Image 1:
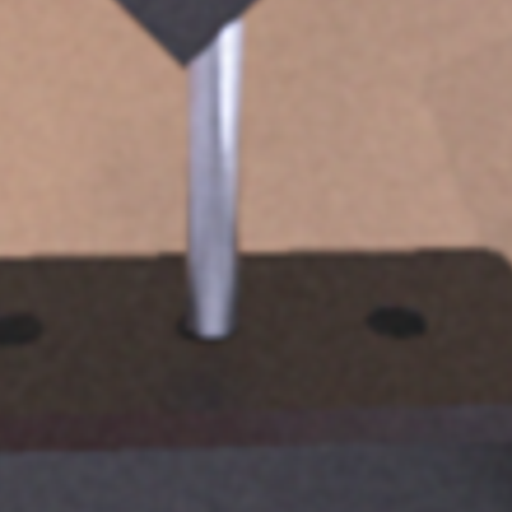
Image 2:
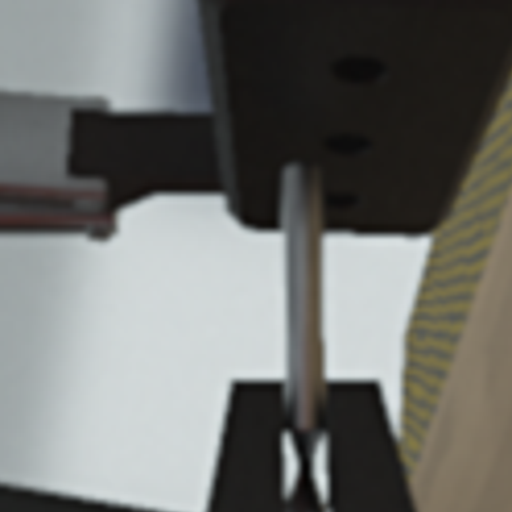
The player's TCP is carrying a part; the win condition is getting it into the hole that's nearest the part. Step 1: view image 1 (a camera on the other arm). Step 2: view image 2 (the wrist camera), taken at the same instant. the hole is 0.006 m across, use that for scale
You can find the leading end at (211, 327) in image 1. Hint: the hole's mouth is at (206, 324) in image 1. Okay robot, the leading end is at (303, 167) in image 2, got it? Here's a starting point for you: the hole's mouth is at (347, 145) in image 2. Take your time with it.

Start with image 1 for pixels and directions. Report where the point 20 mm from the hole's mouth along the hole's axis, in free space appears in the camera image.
(208, 131)
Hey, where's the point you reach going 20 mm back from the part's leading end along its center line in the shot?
(214, 118)
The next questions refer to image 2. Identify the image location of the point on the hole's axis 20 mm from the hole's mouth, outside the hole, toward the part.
(342, 303)
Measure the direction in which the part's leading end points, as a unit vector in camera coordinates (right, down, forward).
[0.00, -0.97, 0.25]
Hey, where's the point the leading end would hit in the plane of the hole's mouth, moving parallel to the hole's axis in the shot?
(304, 144)
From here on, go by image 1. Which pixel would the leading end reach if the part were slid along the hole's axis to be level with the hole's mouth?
(211, 354)
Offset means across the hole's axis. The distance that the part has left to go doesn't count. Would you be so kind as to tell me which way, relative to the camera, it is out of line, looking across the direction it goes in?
Toward the camera
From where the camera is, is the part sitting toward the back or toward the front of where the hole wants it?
front
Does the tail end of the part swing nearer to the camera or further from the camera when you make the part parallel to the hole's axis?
Nearer
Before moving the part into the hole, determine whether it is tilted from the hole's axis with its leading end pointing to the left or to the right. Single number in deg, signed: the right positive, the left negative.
0
